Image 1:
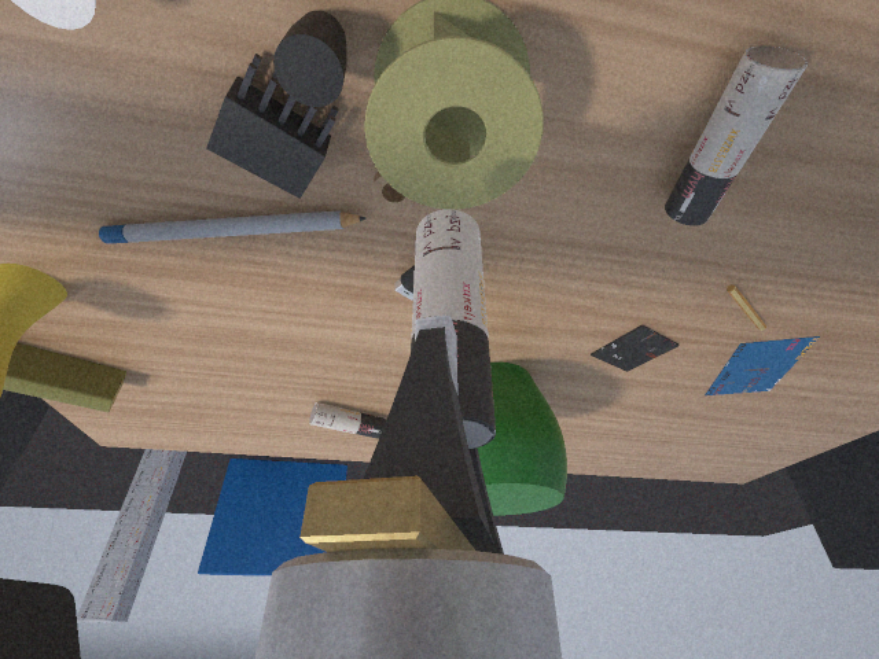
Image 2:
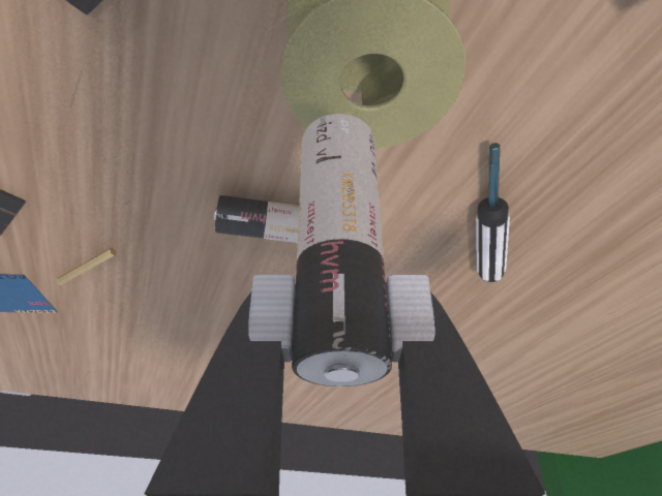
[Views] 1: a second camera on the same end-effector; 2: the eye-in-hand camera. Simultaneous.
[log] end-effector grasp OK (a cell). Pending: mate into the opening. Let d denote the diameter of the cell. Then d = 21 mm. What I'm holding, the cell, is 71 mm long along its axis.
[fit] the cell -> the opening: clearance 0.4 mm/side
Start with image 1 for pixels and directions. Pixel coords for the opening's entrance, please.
(455, 138)

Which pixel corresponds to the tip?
(447, 234)

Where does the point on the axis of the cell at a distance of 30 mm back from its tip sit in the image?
(449, 304)

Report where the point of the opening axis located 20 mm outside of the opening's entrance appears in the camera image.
(457, 171)

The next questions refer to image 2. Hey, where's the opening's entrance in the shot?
(372, 83)

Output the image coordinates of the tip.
(338, 141)

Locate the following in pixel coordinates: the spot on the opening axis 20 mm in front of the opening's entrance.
(375, 121)

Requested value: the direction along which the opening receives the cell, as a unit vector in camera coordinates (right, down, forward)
[0.00, -0.81, 0.59]

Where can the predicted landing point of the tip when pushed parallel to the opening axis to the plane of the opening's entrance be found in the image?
(337, 69)

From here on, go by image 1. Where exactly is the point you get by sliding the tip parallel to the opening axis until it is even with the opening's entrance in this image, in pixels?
(446, 170)

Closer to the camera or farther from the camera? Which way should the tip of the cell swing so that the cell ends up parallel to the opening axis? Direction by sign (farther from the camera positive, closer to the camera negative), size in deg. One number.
0

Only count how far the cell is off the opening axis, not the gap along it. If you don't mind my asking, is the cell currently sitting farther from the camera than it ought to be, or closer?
farther

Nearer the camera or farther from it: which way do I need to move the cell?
Nearer the camera.
